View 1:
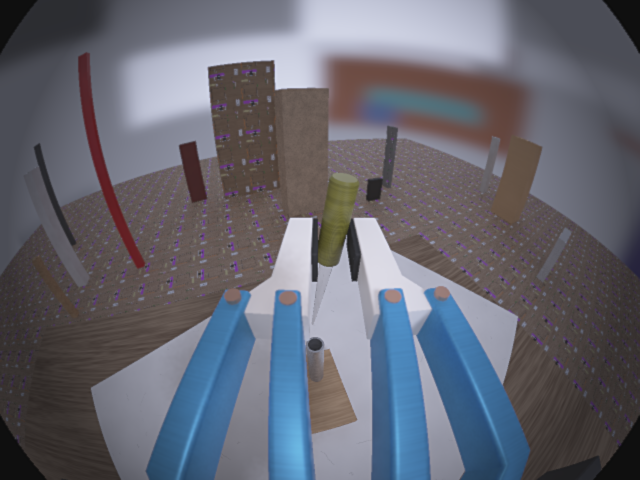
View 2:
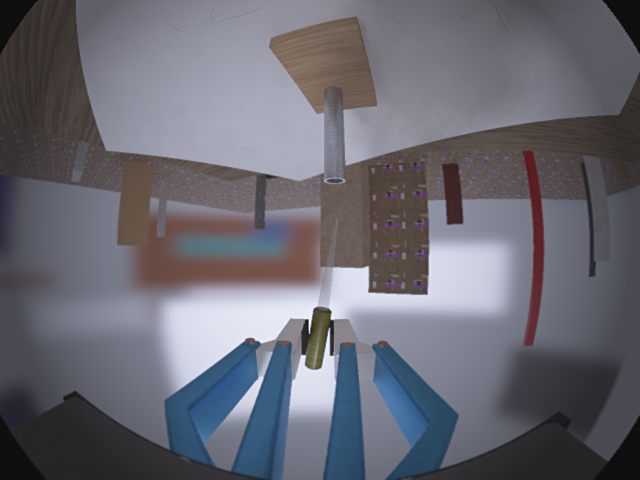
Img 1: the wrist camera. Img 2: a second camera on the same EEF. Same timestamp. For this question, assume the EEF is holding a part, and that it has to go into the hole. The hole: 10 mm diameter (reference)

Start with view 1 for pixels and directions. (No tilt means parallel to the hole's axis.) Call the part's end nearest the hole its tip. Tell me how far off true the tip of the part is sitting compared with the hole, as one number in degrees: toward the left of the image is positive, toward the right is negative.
8°
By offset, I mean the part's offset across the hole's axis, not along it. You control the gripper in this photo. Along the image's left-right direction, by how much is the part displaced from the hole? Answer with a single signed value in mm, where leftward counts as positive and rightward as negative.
+1.1 mm
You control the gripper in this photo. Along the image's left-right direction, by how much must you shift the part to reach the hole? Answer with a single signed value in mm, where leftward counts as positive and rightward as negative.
-1.1 mm
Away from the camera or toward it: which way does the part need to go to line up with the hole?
toward
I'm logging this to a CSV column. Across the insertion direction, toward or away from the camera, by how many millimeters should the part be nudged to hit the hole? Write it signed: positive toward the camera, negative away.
3.8
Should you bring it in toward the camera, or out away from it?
In toward the camera
